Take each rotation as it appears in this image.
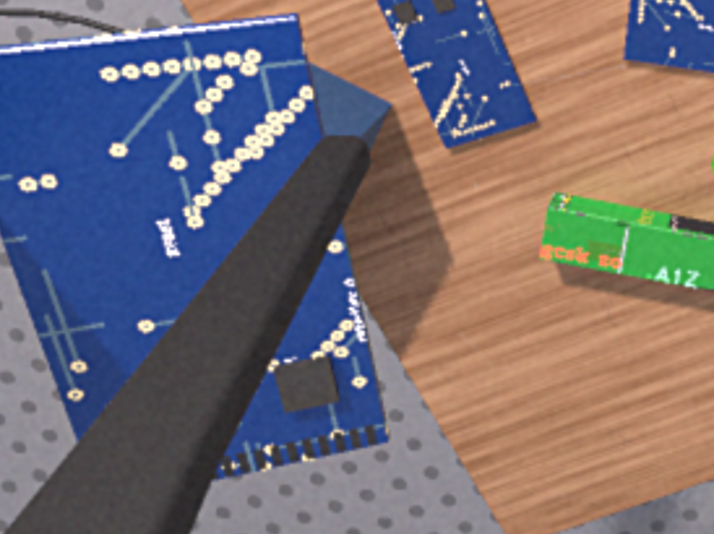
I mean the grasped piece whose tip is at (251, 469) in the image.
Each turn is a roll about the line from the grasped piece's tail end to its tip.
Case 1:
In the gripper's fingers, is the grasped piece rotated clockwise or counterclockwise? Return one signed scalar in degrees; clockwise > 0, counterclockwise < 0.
-16.4
